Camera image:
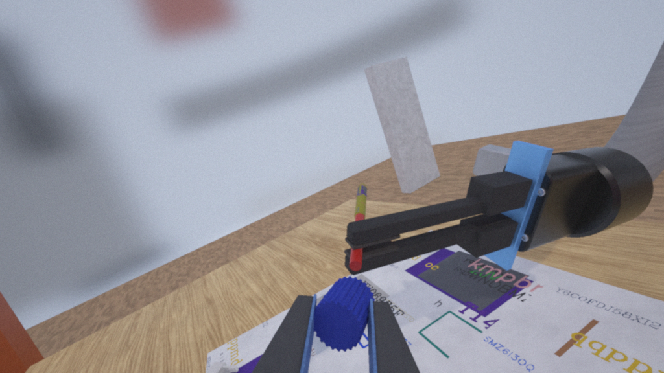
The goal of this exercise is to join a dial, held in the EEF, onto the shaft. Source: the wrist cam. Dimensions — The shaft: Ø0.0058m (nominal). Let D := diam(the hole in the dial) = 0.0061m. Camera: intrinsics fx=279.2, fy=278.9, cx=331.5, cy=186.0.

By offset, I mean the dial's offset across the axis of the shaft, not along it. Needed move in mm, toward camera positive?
4.6 mm
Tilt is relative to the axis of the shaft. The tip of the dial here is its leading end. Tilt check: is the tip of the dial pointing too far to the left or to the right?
right
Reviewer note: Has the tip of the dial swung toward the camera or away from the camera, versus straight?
The tip has swung 13.3° away from the camera.
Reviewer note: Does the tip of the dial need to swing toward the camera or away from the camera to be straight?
The tip needs to swing 13.3° toward the camera.
